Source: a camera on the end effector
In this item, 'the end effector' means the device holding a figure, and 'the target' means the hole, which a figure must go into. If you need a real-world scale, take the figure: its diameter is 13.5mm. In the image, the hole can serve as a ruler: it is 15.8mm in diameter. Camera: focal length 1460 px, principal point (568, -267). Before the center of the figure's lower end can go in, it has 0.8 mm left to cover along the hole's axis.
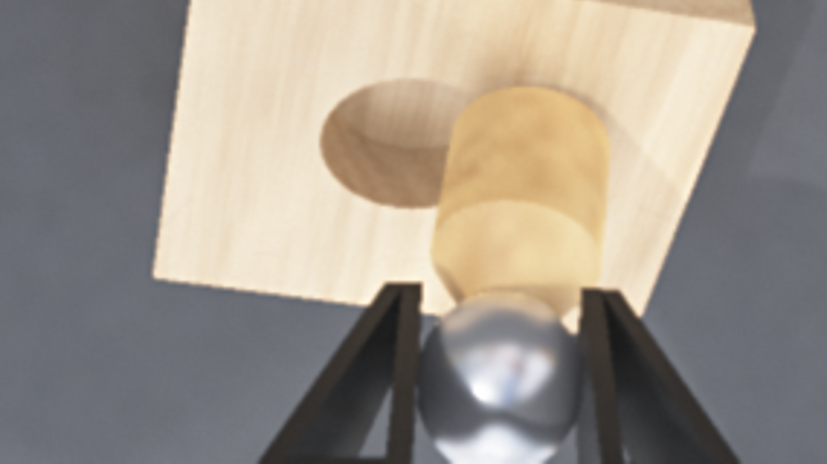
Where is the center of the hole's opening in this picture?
(411, 145)

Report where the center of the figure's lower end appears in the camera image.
(531, 140)

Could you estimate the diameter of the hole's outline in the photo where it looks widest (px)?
184

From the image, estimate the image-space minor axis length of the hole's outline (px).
131

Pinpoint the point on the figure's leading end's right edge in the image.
(604, 148)

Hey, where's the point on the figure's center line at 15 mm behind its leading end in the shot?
(512, 288)

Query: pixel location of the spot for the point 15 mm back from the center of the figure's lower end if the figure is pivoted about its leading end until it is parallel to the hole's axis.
(532, 289)

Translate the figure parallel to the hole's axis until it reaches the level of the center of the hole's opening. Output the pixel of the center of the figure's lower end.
(531, 133)

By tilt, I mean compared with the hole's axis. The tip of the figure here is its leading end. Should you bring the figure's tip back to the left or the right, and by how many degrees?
The left, 6°

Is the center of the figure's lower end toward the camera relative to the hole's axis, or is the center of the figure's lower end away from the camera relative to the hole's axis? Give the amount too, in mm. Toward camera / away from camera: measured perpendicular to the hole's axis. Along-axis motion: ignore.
1.8 mm toward

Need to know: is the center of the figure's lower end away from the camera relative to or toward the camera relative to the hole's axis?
Toward
